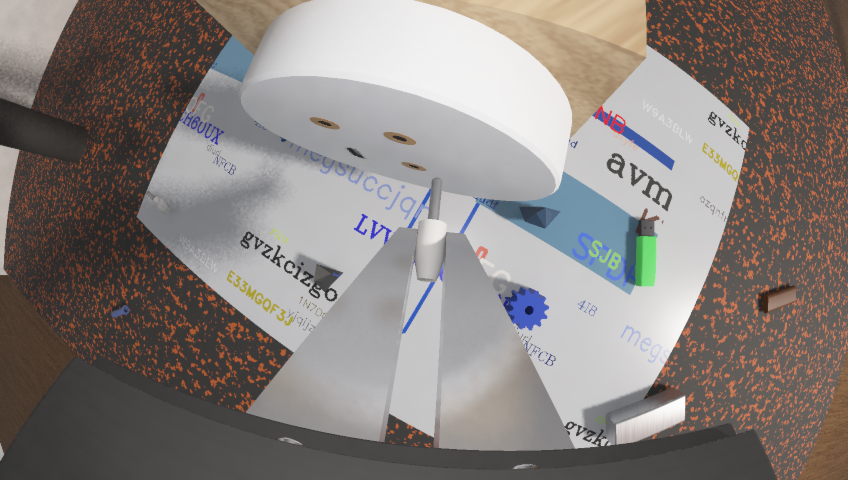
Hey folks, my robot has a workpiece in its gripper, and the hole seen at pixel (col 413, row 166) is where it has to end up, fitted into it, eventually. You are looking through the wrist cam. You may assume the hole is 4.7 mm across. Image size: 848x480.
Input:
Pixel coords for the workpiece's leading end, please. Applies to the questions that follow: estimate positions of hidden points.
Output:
(437, 179)

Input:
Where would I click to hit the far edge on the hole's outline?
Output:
(413, 167)

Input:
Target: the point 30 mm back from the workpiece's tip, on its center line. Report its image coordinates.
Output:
(429, 256)

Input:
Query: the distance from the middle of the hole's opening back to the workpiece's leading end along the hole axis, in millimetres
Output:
4.1 mm

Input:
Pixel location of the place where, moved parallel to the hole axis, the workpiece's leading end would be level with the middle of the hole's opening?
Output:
(440, 169)

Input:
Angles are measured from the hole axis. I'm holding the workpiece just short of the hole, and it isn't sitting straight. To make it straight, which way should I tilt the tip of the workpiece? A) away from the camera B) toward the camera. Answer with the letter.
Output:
B

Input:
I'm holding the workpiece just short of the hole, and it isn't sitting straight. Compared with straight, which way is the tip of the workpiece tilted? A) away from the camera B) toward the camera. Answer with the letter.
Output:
A

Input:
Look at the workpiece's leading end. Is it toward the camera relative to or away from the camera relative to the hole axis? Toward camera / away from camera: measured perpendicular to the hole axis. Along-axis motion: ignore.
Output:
toward

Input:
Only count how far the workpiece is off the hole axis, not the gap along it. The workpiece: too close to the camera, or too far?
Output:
Too close

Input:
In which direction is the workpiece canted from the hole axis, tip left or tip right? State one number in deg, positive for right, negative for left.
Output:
-8

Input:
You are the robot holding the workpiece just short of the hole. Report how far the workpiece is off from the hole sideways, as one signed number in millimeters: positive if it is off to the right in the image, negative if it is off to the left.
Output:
+10.1 mm
